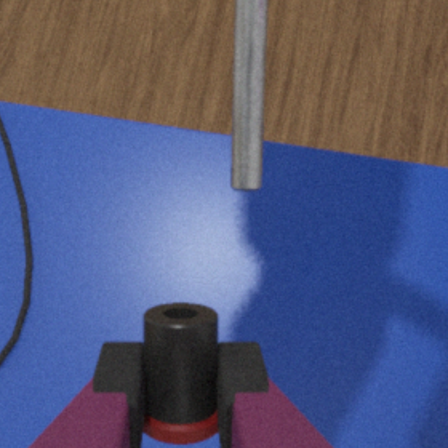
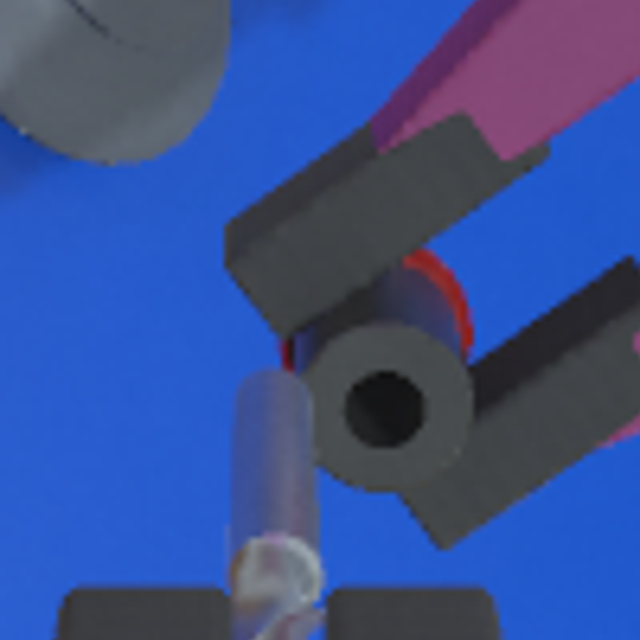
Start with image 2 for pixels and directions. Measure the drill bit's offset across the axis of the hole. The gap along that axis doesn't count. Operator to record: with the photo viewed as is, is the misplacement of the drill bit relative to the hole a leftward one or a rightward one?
Leftward

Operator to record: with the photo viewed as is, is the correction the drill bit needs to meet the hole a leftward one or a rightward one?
Rightward

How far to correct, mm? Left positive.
-9.4 mm

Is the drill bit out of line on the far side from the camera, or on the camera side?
On the camera side, 9.9 mm.

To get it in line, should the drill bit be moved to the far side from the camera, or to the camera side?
To the far side from the camera, 9.9 mm.

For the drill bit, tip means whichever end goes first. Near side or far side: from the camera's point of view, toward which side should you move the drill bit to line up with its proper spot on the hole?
Far side
